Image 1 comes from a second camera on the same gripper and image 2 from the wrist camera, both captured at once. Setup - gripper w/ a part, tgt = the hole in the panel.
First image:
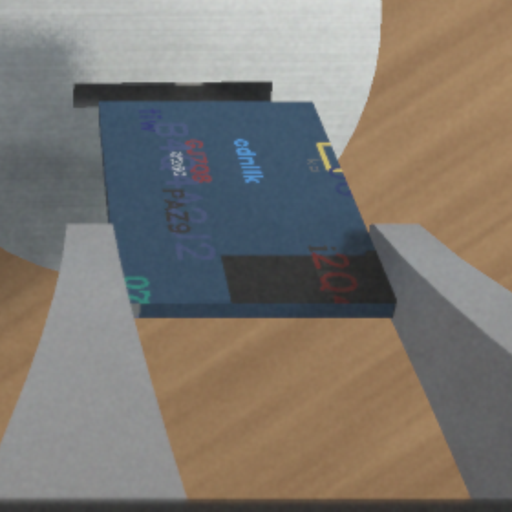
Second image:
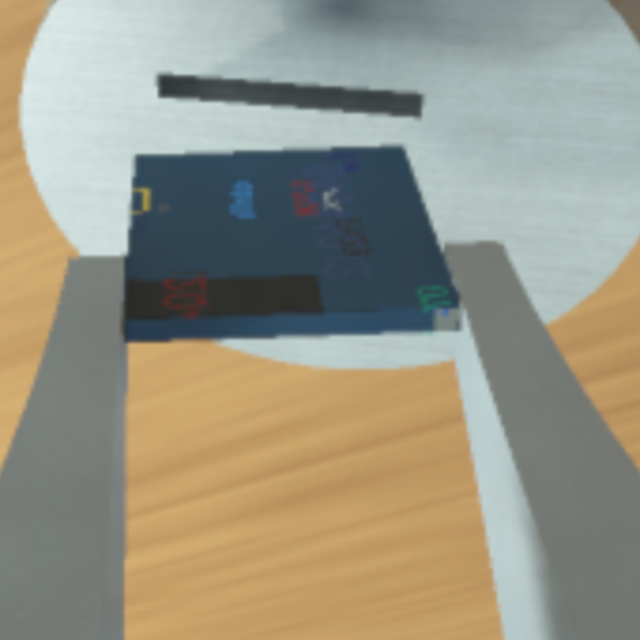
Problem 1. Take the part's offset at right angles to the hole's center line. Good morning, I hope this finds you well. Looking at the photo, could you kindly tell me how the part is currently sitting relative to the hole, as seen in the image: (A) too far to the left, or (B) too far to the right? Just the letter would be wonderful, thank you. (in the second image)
A
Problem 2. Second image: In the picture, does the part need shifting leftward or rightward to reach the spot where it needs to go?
It needs shifting rightward.
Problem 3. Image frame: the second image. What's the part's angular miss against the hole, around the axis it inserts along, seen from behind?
3 degrees counterclockwise
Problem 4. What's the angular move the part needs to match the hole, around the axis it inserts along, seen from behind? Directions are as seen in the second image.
3 degrees clockwise
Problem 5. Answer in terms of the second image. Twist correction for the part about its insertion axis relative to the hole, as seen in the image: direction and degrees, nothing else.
clockwise 3°
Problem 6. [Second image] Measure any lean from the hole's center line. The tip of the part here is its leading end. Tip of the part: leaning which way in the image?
Left
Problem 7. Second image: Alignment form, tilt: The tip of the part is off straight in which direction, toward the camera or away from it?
The tip is off straight by 21° away from the camera.
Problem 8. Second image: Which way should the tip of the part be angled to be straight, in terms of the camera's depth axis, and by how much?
Toward the camera, 21°
